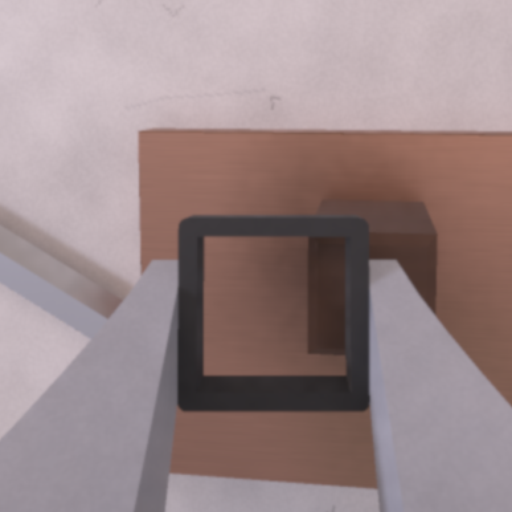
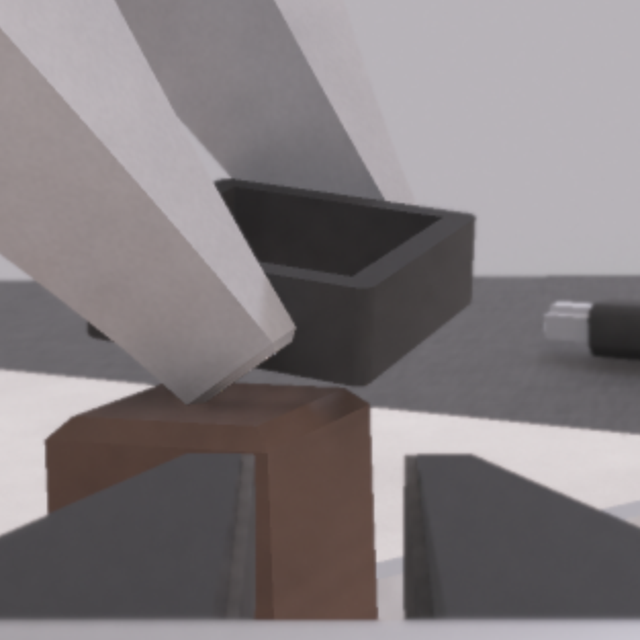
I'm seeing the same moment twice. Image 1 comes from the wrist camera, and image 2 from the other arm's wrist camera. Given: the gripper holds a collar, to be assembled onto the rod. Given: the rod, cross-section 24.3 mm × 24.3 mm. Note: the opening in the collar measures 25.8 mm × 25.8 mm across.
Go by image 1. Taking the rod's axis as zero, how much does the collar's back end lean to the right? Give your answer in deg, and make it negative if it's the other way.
5

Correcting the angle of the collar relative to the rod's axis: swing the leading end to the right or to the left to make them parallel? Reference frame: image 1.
right

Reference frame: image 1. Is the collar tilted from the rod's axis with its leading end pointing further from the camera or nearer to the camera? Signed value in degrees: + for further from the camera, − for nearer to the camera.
9

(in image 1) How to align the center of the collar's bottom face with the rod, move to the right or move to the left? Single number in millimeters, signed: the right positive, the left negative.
17.1
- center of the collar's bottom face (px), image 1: (274, 303)
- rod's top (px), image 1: (371, 298)
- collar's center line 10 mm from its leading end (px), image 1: (273, 314)
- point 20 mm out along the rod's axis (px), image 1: (370, 337)
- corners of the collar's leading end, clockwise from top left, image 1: (187, 214), (362, 214), (363, 392), (186, 392)
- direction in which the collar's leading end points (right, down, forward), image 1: [0.00, 0.04, 1.00]
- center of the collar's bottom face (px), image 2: (285, 319)
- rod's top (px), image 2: (211, 401)
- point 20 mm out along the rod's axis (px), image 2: (203, 202)
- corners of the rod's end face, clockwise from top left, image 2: (71, 416), (171, 379), (344, 387), (256, 426)
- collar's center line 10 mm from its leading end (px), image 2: (288, 229)
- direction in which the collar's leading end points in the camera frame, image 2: [-0.03, 0.98, 0.21]
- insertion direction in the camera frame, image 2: [0.04, 1.00, 0.04]
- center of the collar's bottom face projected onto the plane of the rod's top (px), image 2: (287, 371)
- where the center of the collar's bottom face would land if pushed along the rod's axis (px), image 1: (278, 293)

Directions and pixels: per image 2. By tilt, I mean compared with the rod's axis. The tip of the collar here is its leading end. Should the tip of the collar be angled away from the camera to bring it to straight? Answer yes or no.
no

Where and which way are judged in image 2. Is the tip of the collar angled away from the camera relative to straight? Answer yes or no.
yes
